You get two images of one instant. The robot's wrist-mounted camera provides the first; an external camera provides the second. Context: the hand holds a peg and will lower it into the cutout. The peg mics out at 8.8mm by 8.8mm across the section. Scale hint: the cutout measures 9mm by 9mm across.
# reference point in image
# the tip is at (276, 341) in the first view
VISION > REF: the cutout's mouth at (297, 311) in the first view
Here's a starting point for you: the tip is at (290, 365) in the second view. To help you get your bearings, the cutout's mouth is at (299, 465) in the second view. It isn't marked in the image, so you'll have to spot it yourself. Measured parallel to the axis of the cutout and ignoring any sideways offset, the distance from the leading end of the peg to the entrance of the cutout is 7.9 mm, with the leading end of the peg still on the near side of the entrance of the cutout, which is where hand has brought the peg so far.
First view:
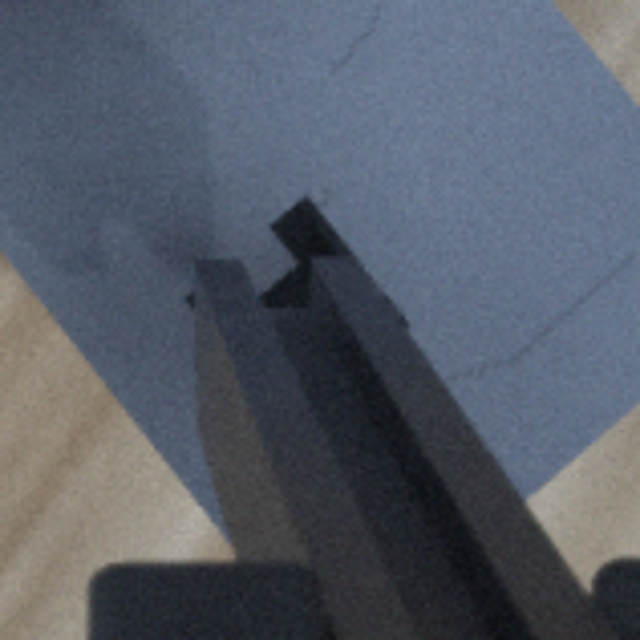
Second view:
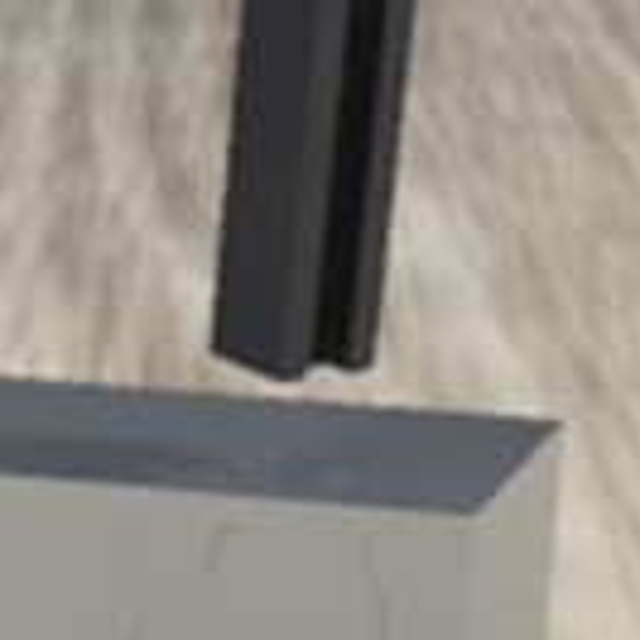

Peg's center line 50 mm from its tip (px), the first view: (404, 616)
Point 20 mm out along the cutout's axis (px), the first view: (338, 361)
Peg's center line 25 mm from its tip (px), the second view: (326, 22)
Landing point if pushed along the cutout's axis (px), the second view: (283, 470)
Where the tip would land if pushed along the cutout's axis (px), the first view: (263, 322)

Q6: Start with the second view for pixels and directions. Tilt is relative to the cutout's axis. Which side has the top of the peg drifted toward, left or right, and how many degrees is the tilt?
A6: Right, 2°

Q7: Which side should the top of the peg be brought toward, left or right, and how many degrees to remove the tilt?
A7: Left, 2°

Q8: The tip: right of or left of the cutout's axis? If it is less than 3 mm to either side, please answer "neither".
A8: neither

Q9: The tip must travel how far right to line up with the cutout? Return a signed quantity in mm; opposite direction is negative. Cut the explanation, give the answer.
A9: 1

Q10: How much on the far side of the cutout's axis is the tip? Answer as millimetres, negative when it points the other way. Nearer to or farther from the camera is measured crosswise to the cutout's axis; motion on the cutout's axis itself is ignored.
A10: -2

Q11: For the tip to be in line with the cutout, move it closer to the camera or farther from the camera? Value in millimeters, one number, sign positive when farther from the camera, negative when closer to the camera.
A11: 2

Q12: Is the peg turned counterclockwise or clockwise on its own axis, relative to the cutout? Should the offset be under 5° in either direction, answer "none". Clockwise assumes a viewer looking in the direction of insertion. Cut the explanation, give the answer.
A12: Clockwise

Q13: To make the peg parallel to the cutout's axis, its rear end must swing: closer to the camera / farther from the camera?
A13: Farther

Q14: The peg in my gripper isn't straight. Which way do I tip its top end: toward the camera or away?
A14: Away from the camera.

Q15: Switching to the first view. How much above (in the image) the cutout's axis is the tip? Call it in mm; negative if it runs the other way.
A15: -1
